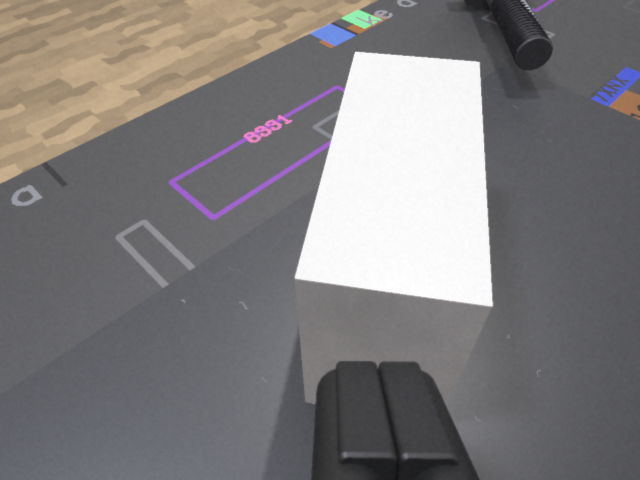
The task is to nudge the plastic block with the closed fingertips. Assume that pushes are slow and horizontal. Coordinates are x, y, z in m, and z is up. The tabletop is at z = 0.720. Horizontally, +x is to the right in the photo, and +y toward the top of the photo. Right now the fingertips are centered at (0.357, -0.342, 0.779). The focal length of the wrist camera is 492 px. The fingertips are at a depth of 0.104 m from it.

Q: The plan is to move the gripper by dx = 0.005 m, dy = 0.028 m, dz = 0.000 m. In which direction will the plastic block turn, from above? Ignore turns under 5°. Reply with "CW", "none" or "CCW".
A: none

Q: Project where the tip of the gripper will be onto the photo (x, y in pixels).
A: (387, 299)

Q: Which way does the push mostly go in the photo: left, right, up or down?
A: up
